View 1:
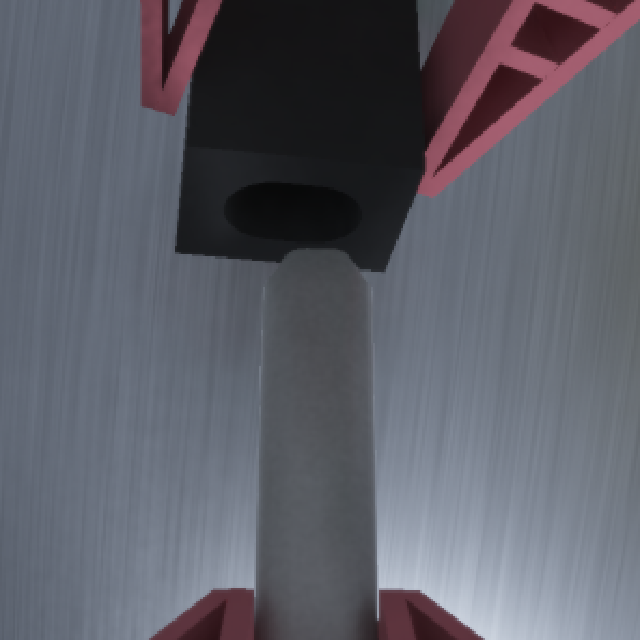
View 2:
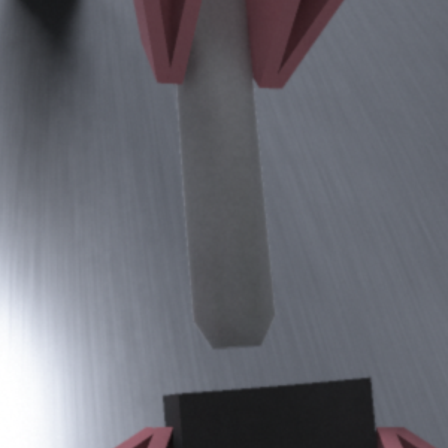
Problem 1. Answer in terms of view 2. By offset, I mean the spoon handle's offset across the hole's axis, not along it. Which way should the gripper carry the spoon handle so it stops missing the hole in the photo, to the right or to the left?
It should carry it to the right.
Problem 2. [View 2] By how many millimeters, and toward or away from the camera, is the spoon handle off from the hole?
1 mm toward the camera.
